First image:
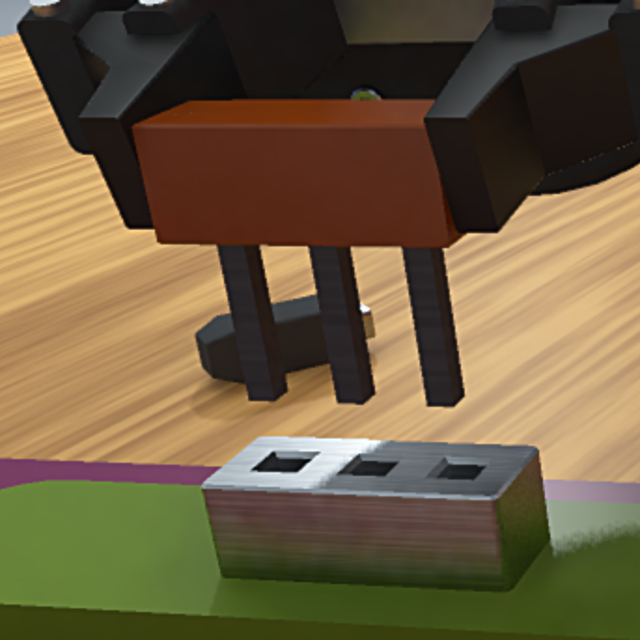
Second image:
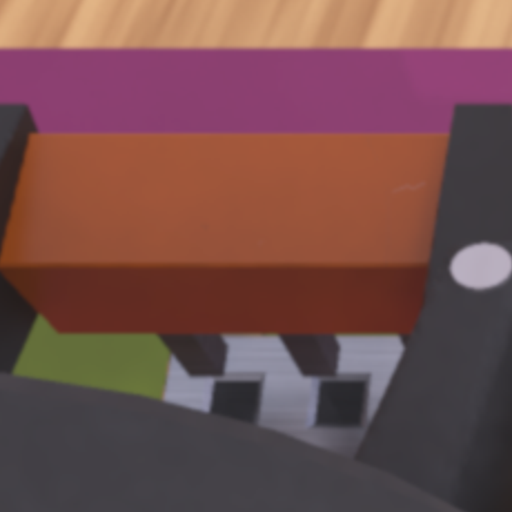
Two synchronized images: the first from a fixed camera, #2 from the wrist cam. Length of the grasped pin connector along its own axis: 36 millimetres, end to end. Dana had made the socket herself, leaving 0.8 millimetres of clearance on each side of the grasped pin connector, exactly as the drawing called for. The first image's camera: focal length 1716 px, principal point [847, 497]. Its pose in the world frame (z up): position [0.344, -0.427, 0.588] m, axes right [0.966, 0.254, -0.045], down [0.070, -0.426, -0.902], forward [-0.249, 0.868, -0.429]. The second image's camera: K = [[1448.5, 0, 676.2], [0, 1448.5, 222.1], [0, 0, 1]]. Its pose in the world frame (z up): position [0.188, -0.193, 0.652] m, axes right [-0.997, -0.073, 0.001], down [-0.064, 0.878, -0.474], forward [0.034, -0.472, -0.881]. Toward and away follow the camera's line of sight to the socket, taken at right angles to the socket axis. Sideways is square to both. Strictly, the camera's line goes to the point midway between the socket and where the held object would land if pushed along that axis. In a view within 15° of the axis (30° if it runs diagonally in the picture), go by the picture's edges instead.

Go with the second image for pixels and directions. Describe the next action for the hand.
It's lined up and straight, so slide it straight in.
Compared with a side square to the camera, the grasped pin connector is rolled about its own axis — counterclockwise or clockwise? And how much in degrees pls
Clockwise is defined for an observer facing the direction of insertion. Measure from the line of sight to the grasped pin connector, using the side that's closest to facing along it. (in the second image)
32° clockwise
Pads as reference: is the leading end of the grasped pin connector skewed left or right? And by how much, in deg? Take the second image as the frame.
0°
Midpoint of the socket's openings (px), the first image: [371, 464]
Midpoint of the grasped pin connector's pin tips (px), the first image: [356, 398]
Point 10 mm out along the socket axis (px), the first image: [358, 392]
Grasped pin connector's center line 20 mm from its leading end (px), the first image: [329, 245]
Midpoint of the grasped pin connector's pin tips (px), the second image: [321, 361]
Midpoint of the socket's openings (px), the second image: [338, 400]
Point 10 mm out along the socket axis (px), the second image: [319, 365]
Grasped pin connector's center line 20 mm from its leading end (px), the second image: [276, 280]
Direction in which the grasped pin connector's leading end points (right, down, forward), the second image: [0.00, 0.47, 0.88]
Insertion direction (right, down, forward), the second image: [0.00, 0.47, 0.88]
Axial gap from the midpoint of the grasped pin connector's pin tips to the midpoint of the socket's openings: 9.4 mm
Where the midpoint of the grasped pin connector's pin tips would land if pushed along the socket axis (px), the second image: [339, 394]
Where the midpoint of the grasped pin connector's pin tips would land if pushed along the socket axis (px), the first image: [368, 466]
